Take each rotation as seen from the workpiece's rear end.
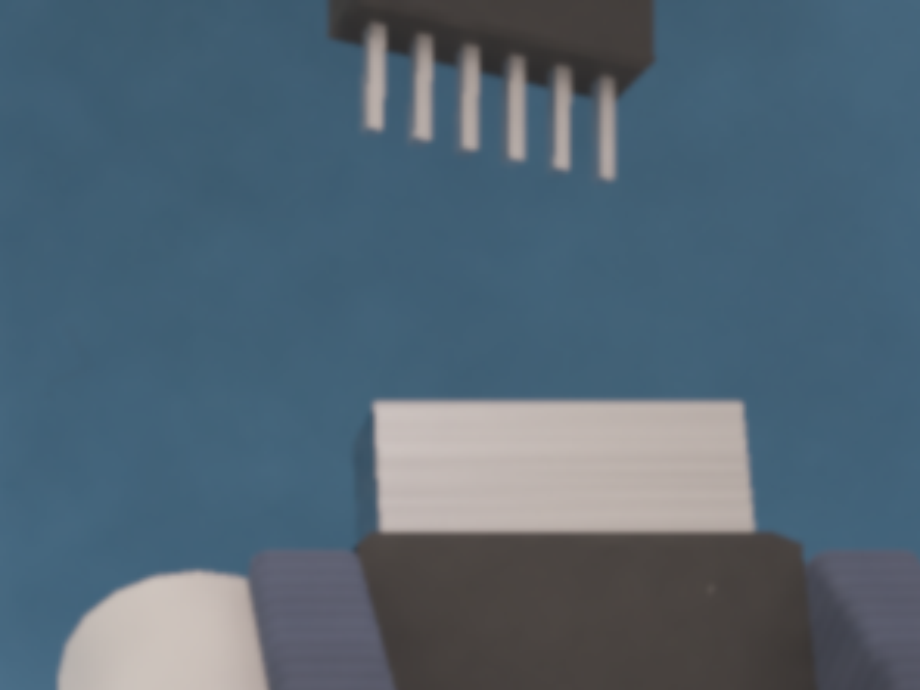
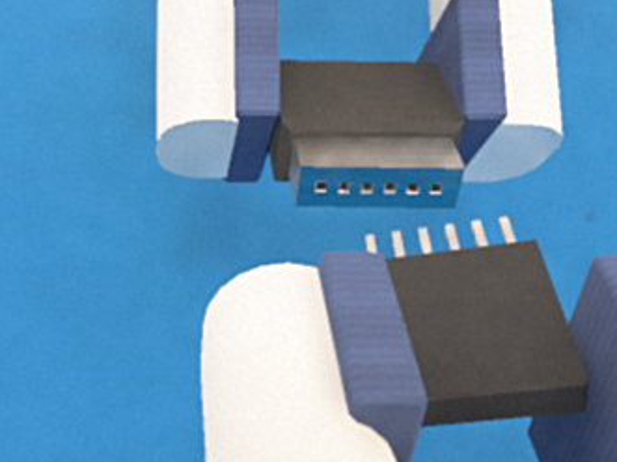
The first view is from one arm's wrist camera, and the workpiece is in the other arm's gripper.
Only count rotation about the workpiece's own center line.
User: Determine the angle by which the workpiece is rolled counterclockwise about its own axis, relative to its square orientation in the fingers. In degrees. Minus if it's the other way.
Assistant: +13.2
